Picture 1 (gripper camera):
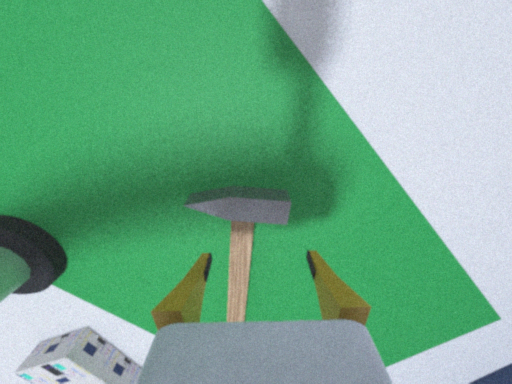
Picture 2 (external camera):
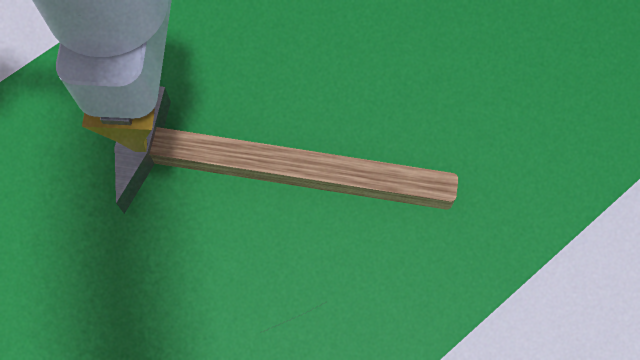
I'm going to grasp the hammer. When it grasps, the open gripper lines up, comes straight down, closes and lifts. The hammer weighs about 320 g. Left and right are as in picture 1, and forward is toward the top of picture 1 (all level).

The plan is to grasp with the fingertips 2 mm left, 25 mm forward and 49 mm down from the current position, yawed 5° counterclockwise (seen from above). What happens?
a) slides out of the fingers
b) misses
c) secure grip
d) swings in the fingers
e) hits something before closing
e
